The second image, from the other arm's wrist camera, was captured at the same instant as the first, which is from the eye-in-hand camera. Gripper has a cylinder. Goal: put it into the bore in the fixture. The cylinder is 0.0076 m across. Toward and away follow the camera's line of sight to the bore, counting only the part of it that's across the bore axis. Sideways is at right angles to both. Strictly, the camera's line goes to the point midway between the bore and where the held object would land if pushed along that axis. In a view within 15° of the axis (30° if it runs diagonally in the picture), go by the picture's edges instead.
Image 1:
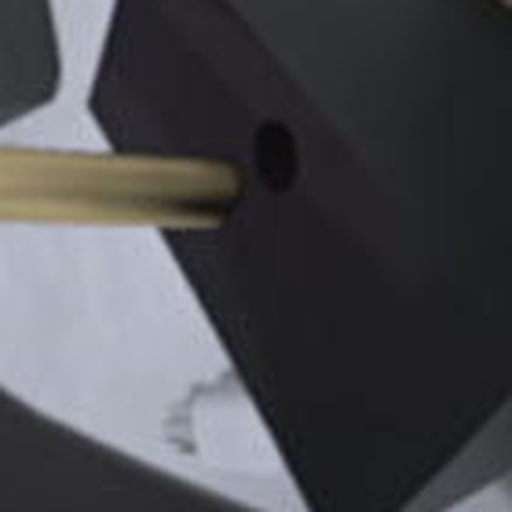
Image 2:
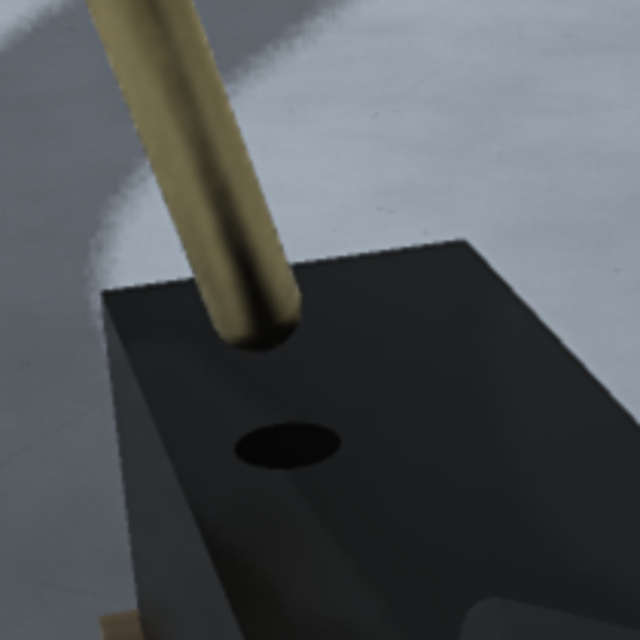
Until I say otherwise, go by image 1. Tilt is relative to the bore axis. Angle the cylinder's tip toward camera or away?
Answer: toward

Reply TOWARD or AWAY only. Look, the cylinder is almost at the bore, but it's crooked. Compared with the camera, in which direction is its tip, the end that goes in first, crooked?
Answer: AWAY

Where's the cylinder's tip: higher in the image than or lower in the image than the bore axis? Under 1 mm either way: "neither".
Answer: lower

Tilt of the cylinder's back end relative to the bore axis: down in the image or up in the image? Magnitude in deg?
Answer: 12° up

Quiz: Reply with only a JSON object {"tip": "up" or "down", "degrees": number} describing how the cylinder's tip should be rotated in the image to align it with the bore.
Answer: {"tip": "up", "degrees": 12}

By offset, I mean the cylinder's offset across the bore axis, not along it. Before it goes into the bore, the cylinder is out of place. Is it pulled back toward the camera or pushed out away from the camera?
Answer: Pulled back

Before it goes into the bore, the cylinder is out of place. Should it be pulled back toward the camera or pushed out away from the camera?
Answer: Pushed out

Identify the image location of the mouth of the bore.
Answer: [275, 156]

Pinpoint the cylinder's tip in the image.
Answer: [234, 192]

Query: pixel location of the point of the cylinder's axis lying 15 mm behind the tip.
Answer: [125, 190]

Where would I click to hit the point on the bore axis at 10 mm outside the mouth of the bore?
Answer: [204, 176]

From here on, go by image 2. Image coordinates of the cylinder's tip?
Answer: [269, 343]

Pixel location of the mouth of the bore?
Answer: [287, 445]

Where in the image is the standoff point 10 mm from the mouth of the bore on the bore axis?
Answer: [278, 334]

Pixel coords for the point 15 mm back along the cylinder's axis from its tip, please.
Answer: [210, 188]

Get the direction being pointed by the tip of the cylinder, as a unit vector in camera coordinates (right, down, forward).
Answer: [0.28, 0.80, 0.54]

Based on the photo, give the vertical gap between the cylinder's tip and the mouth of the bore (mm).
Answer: 7.9

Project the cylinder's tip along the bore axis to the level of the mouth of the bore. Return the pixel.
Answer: [276, 429]

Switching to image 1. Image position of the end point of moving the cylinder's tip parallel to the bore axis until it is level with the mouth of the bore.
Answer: [290, 174]
